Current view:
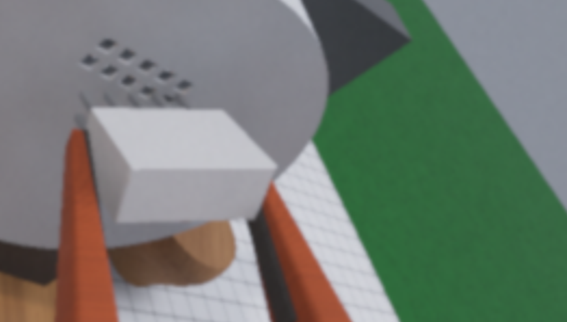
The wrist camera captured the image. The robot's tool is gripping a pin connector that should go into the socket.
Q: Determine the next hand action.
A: Swing the pin connector's back end 15.8° left and 13.4° farther from the camera, pivoting on its leading end. Roll it 23.8° clockwise, as seen from its back end. Move the pin connector 3.0 mm right and 4.5 mm closer to the camera. Then slide it straight in.
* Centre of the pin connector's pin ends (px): (128, 106)
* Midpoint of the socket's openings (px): (137, 74)
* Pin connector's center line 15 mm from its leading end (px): (159, 146)
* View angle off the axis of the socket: 46.5°
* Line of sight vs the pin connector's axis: 38.0°
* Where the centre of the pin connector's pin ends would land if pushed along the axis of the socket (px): (125, 93)
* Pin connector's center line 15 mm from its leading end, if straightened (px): (140, 166)
